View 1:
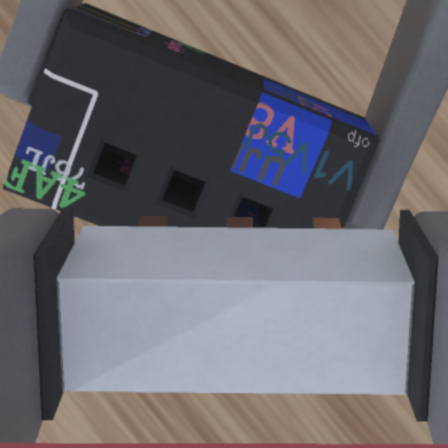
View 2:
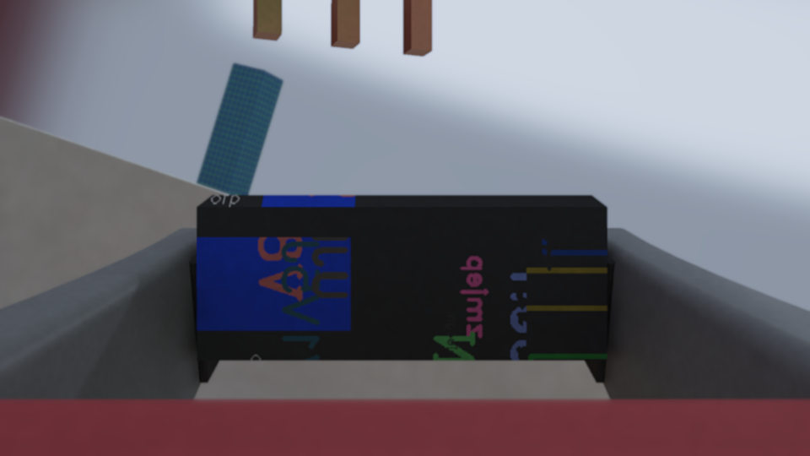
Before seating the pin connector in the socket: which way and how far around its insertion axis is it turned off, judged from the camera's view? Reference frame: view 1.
counterclockwise 22°
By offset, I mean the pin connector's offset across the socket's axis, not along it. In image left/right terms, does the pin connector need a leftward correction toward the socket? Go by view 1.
Yes
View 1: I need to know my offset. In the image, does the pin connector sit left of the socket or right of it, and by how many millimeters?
Right of it, 9.0 mm
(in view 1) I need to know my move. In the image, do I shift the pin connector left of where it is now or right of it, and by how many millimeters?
Left of it, 9.0 mm
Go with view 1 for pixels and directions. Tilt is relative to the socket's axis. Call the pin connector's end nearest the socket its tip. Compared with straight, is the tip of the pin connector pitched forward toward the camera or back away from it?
The tip is pitched forward toward the camera.
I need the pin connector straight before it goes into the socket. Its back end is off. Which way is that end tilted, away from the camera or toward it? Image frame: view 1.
Away from the camera.
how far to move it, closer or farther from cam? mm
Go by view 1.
farther, 2.0 mm
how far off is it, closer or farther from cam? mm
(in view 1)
closer, 2.0 mm
